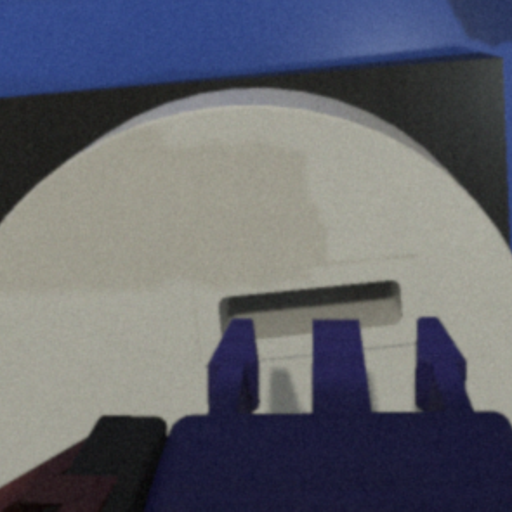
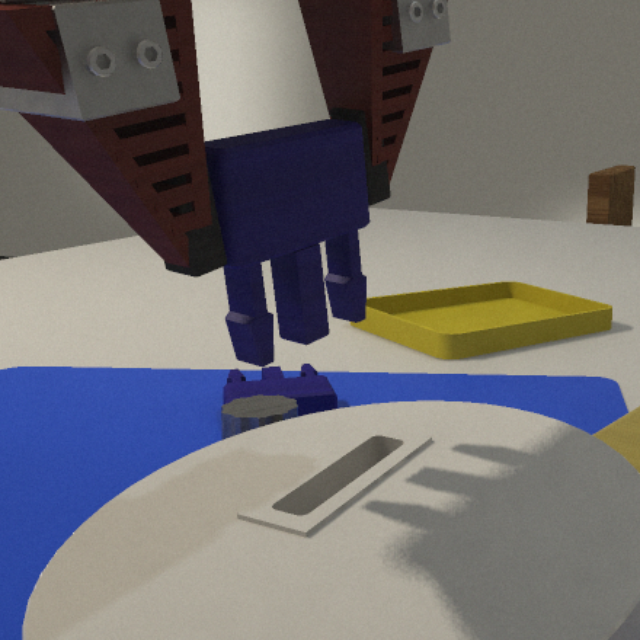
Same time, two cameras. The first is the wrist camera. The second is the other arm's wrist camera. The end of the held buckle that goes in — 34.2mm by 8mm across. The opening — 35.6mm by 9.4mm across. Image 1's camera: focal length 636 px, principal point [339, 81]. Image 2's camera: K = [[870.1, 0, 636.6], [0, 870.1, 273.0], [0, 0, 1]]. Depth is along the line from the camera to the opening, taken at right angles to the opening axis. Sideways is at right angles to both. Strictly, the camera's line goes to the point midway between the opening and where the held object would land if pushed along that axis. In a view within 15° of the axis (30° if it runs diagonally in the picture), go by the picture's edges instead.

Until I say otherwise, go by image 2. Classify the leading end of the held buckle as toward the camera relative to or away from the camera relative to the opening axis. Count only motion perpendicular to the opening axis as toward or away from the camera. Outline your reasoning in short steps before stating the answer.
Image 2: leading end at [305, 337], opening at [342, 472]
Image 1: leading end at [335, 342], opening at [311, 311]
Let g be the gap along the axis, d the offset away from image 2's camera, and s the offset to the right in image 2
s ≈ -4.9 mm
In image 2 it looks 30.6 mm out along the axis: 0.88 g + 0.47 d + 0.01 s = 30.6
In image 1 it looks 4.7 mm out along the axis: 0.45 g - 0.62 d + 0.64 s = 4.7
Solving: g = 30.0 mm, d = 9.1 mm
So: Away
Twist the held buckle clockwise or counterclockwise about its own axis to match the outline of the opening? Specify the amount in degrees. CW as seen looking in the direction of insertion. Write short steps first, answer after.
Across its leading end, its midline runs from [248, 363] to [354, 315]
Matched to the opening, that would run from [253, 364] to [350, 314]
So it's rolled about 5° clockwise
So: 5° counterclockwise
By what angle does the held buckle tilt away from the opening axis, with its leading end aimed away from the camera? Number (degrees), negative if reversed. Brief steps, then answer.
If it were straight, the held buckle would be seen about 70° from end-on
It's seen about 68° from end-on
Its back end leans 70 - 68 = 2° toward the camera, so its leading end points away from the camera
So: 2
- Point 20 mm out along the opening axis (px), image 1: [314, 369]
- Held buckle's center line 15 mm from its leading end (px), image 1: [339, 409]
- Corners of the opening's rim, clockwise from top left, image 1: [217, 297], [400, 279], [402, 324], [222, 343]
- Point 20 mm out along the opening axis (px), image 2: [334, 391]
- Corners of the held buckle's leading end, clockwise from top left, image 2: [235, 359], [341, 312], [367, 318], [262, 367]
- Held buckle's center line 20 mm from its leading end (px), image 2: [295, 252]
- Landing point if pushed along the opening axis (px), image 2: [318, 457]
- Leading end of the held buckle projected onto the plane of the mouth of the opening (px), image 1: [325, 261]
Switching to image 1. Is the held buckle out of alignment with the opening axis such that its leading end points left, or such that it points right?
Right
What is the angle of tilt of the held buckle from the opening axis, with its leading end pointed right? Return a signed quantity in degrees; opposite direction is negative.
2
